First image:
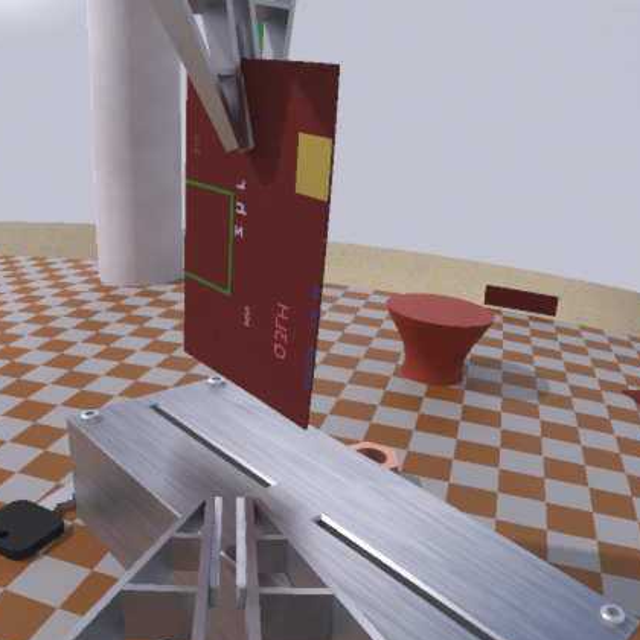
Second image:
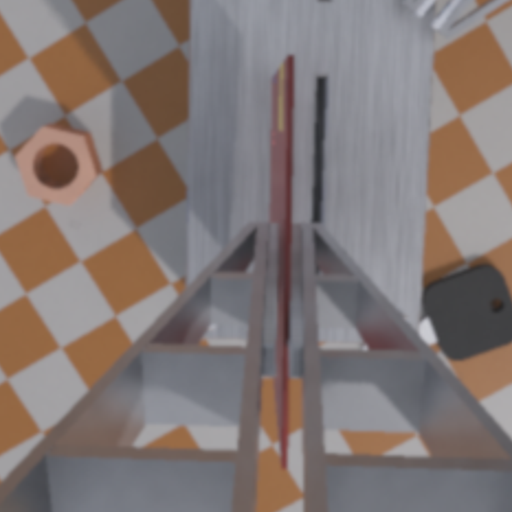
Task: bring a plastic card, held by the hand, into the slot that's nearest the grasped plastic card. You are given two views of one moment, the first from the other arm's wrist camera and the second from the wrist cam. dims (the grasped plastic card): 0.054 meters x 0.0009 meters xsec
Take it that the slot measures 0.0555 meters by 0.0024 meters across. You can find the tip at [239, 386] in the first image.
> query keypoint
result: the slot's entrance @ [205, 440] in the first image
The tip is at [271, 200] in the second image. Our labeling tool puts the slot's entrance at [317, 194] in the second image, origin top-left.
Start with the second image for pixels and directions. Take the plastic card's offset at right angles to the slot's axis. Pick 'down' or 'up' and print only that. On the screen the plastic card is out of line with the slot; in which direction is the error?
up
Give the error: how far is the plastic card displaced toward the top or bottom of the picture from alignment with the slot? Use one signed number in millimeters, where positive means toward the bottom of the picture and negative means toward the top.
-1.0 mm
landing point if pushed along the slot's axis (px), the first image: [238, 431]
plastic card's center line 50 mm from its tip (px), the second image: [279, 229]
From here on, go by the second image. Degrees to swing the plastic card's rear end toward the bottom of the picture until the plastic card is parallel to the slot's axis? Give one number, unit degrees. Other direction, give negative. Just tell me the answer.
4
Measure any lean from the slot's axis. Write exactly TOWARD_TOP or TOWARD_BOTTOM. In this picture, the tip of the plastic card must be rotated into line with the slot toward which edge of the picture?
TOWARD_TOP
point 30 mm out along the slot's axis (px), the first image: [205, 336]
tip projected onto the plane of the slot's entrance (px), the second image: [271, 190]
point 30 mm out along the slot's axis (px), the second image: [324, 218]
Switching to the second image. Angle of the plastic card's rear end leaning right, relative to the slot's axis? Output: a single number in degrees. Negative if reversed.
1
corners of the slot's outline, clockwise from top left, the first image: [150, 406], [157, 404], [273, 483], [265, 486]
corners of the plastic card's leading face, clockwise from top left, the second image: [271, 84], [275, 84], [272, 314], [268, 314]
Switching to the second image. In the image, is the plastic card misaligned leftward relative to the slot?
Yes
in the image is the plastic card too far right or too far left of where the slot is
too far left
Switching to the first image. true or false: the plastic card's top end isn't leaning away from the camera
true
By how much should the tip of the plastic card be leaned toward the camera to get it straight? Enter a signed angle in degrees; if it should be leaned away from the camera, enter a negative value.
4°
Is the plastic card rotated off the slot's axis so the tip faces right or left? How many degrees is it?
left, 1°
